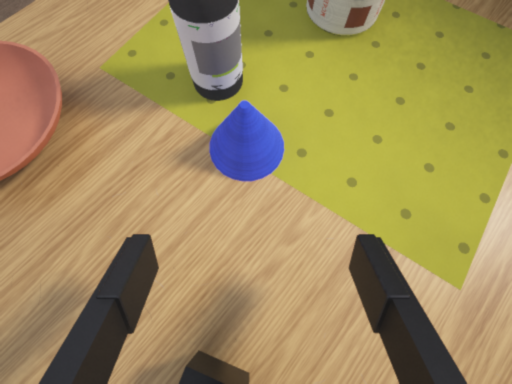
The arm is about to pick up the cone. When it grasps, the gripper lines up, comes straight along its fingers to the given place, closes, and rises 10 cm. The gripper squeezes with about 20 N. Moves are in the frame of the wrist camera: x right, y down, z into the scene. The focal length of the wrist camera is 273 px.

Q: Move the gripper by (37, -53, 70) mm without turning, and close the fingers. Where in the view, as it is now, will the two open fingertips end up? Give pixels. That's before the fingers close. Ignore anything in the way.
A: (234, 165) and (367, 166)

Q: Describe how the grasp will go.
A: A finger hits the cone on the way in.

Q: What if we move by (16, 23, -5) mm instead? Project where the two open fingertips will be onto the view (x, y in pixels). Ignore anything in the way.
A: (182, 297) and (385, 297)
